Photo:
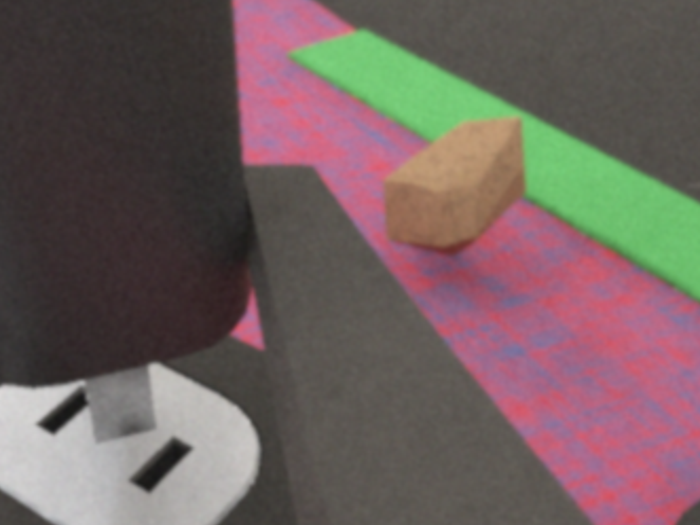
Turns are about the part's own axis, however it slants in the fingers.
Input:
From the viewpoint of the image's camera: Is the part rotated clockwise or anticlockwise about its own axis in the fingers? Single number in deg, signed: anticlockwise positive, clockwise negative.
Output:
12
